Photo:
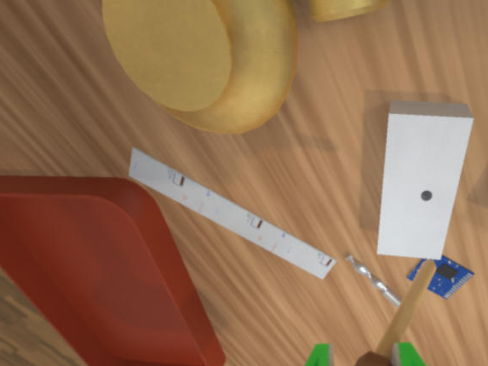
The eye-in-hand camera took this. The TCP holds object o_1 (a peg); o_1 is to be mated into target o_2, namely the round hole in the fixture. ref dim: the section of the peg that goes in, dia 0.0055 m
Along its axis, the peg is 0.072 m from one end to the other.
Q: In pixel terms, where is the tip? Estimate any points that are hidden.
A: [431, 261]

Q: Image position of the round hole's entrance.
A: [426, 195]

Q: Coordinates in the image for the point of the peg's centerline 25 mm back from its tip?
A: [409, 304]

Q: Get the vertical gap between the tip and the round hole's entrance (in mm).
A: 56.2

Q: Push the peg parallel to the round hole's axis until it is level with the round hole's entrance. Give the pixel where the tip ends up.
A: [426, 193]

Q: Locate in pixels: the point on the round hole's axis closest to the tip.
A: [430, 264]

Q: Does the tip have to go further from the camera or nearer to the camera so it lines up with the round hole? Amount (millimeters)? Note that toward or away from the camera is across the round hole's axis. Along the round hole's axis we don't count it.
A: 1.3 mm further

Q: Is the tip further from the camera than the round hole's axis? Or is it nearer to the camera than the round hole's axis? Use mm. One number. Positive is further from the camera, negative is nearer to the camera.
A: -1.3

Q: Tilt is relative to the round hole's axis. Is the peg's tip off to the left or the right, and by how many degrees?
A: The right, 18°

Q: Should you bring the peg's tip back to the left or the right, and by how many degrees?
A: The left, 18°

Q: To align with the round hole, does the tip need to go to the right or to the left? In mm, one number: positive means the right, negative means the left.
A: -0.3

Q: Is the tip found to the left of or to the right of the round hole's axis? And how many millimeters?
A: 0.3 mm right
